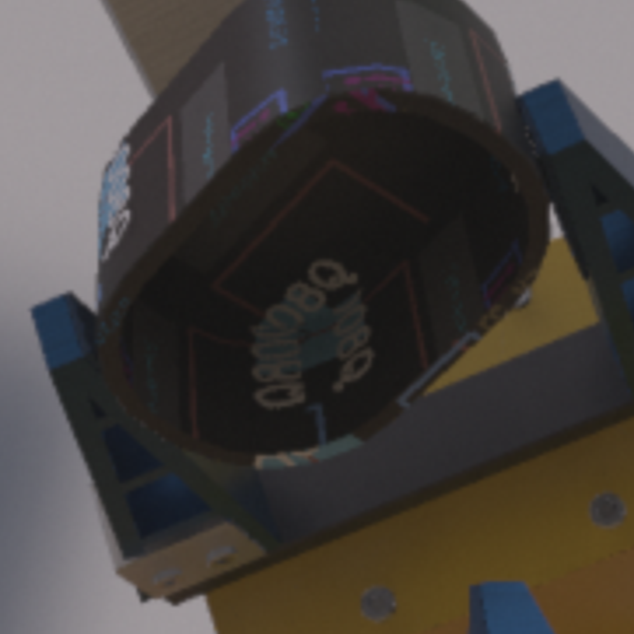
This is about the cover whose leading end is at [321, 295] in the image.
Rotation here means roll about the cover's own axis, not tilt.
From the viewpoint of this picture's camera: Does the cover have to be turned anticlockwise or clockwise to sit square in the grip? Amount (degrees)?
29 deg clockwise
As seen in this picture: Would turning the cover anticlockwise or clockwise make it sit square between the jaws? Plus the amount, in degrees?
29 deg clockwise
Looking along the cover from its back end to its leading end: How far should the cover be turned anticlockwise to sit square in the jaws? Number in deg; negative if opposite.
+29
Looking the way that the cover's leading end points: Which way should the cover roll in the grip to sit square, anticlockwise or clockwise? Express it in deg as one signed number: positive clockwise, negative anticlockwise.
-29
